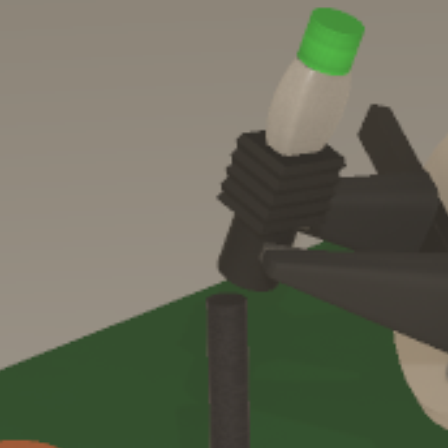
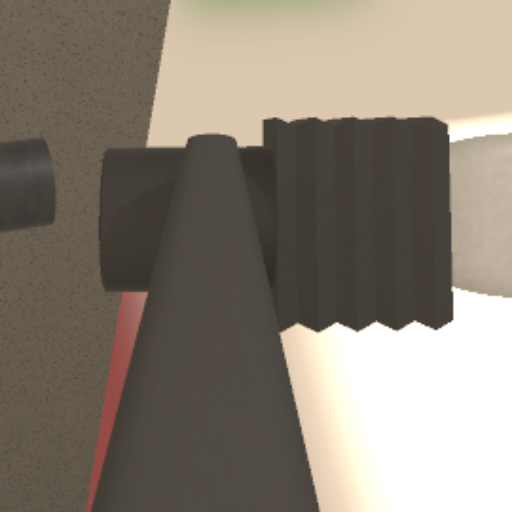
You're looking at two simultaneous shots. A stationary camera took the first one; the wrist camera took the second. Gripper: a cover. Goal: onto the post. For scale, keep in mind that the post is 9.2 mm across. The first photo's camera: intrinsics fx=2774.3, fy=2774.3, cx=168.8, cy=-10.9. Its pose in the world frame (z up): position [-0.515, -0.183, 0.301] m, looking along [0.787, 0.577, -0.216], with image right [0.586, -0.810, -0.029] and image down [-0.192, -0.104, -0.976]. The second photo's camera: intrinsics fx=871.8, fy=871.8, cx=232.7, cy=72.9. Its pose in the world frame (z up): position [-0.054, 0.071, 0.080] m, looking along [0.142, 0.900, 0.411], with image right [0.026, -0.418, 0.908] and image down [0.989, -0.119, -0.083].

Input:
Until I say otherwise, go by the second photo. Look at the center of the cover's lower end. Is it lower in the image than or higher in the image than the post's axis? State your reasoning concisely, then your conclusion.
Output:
Leading end at [105, 219], post at [45, 181]
Gap along the axis ≈ 5.3 mm
Pushed straight on, it lands at [54, 227]
Its miss has a component of 46.8 px down in the image
Scale that way ≈ 9.92 px/mm
Offset = 46.8 / 9.92 = 4.7 mm
Answer: Lower
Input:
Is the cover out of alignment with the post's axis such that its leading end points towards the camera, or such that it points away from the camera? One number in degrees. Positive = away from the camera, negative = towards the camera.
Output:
+20
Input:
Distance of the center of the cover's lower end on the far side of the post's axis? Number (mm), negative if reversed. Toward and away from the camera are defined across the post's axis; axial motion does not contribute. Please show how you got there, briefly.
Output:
The second photo: leading end at [105, 219], post at [45, 181]
The first photo: leading end at [247, 274], post at [226, 299]
Let g be the gap along the axis, d the offset away from the second photo's camera, and s the offset downward in the second photo
s ≈ 4.7 mm
In the second photo it looks 5.6 mm out along the axis: 0.98 g - 0.2 d + 0.01 s = 5.6
In the first photo it looks 4.8 mm across the axis (right is positive): -0.62 d + 0.78 s = 4.8
Solving: g = 5.3 mm, d = -1.8 mm
Answer: -1.8
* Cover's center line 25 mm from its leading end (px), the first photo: [281, 179]
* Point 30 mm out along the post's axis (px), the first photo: [223, 170]
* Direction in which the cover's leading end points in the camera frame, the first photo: [-0.29, 0.87, 0.39]
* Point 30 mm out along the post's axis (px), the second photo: [300, 146]
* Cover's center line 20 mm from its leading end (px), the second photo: [299, 216]
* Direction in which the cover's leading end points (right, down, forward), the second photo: [-1.00, 0.00, -0.06]
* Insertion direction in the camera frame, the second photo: [-0.91, 0.08, -0.41]
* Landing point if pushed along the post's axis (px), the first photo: [248, 296]
